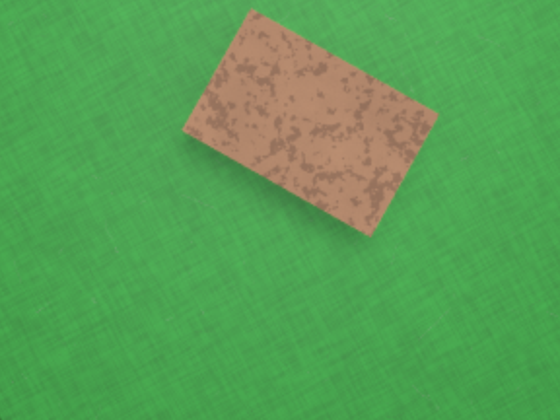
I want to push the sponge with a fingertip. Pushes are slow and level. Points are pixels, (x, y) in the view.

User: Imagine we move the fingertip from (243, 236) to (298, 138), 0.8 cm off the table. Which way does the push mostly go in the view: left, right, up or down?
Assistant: up

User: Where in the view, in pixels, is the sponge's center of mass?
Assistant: (308, 122)

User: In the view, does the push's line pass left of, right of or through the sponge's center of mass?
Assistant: Through it

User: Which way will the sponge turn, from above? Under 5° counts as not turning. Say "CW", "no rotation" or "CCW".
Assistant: no rotation
